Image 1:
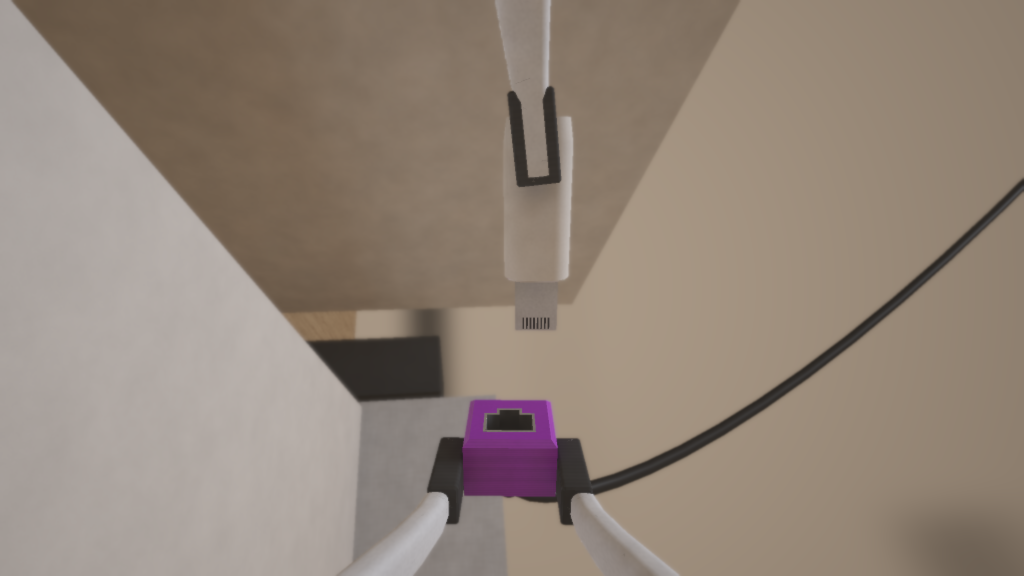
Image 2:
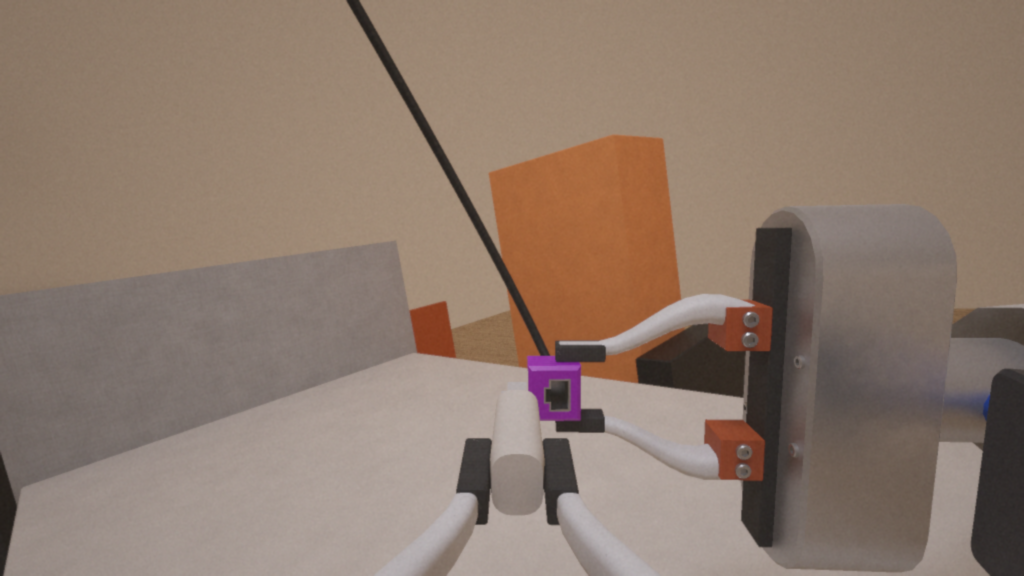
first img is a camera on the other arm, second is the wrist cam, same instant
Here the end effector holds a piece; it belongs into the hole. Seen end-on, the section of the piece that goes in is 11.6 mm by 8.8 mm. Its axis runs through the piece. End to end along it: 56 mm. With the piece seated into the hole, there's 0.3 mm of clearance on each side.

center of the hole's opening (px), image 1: (509, 422)
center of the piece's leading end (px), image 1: (535, 326)
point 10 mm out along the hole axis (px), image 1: (509, 388)
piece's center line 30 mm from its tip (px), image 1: (536, 221)
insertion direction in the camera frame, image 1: [-0.01, 0.95, 0.30]
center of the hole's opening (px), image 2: (559, 395)
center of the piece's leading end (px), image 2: (517, 397)
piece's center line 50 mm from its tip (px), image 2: (517, 472)
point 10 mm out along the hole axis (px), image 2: (562, 404)
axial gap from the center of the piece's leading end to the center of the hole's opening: 20.3 mm
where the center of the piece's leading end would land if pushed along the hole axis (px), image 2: (517, 378)
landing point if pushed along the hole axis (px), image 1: (533, 389)
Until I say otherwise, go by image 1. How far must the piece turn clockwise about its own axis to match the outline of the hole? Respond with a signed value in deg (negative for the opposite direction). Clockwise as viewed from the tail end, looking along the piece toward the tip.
-1
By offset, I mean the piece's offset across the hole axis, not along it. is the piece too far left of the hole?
no
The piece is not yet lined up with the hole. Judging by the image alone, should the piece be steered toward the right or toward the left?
Toward the left
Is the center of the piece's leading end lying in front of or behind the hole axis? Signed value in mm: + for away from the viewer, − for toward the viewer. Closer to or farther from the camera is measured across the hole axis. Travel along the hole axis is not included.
17.3
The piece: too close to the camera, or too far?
Too far
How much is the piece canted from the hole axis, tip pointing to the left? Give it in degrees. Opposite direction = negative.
-1
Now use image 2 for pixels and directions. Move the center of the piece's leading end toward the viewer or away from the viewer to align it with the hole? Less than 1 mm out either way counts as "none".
away
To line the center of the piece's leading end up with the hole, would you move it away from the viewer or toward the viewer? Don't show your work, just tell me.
away
